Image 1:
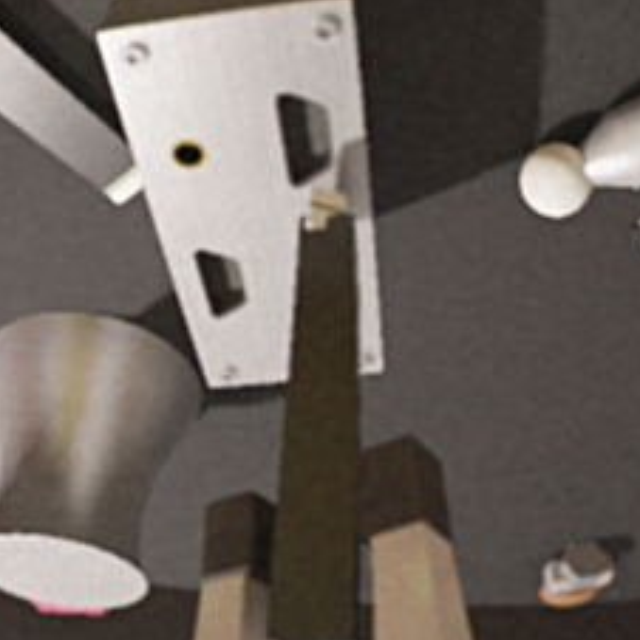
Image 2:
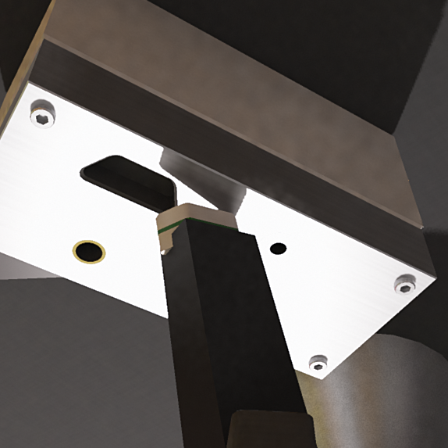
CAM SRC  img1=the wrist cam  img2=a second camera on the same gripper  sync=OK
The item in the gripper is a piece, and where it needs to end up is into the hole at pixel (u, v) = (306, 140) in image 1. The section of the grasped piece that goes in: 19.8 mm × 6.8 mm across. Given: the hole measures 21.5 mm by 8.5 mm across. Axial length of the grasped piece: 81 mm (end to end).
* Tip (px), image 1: (331, 212)
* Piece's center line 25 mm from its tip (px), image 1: (328, 326)
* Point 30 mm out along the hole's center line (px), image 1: (312, 245)
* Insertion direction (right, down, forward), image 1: [0.01, -0.65, 0.76]
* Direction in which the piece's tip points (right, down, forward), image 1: [0.06, -0.83, 0.56]
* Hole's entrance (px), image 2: (135, 183)
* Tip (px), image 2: (202, 216)
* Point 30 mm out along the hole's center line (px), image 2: (122, 286)
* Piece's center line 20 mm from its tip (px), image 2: (219, 298)
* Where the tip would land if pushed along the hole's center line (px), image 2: (202, 201)
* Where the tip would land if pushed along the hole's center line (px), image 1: (329, 197)

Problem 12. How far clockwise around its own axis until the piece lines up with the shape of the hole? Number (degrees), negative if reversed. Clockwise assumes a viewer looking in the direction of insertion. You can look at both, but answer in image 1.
0

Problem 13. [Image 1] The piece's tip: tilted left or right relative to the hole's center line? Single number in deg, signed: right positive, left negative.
5

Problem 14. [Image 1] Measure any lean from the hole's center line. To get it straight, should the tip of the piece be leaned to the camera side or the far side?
Lean it 15° to the far side.

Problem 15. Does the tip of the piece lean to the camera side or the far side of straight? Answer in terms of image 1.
It leans to the camera side, by 15°.

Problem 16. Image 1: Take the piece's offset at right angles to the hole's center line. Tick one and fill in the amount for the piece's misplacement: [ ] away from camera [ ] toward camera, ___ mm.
Away from camera, 14.5 mm

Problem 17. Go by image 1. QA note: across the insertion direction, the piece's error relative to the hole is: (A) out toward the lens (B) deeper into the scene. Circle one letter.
B

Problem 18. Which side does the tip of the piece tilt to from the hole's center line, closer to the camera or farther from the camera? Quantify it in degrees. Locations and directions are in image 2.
12° closer

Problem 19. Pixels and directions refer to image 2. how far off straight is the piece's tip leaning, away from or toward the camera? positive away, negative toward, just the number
-12°
